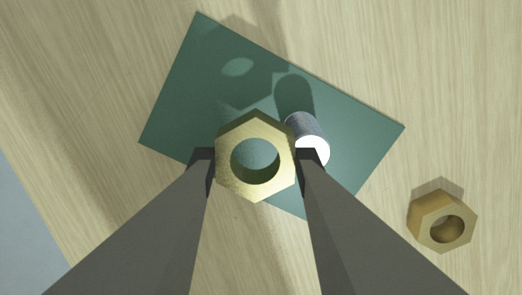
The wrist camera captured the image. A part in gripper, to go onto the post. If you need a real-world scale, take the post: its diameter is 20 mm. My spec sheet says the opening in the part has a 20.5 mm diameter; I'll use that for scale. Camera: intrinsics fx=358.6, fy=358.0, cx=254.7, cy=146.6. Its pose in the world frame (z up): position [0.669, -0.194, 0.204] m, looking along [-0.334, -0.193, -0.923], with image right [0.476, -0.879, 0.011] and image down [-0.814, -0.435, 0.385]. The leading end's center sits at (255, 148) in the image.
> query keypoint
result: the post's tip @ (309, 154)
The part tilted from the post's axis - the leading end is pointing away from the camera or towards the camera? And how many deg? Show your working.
If it were straight, the part would be seen about 23° from end-on
It's seen about 19° from end-on
Its tail end leans 23 - 19 = 4° towards the camera, so its leading end points away from the camera
Answer: Away, 4°

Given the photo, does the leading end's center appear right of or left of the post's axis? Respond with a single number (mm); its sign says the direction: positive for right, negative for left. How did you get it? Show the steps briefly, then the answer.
Leading end at (255, 148), post at (309, 154)
Gap along the axis ≈ 4.4 mm
Pushed straight on, it lands at (255, 144)
Its miss has a component of 51.6 px left
Scale that way ≈ 2.18 px/mm
Offset = 51.6 / 2.18 = 23.7 mm
Answer: -23.7

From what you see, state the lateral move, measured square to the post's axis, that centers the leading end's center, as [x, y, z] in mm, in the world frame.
[7.8, -24.7, 0.0]

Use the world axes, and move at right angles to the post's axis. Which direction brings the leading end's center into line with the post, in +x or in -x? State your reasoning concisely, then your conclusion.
Move right ≈ 23.7 mm, along [0.66, -0.75, 0.00]
Move away from the camera ≈ 10.3 mm, along [-0.75, -0.66, 0.00]
x: 23.7 × 0.66 + 10.3 × -0.75 = 7.9 mm
Answer: +x

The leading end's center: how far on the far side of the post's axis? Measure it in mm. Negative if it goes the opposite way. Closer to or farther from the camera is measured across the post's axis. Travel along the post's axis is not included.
-10.3

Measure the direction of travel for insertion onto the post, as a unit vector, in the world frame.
[0.00, 0.00, -1.00]
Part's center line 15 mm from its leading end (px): (255, 160)
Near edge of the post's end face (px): (306, 136)
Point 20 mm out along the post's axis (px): (317, 173)
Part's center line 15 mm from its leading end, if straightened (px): (255, 162)
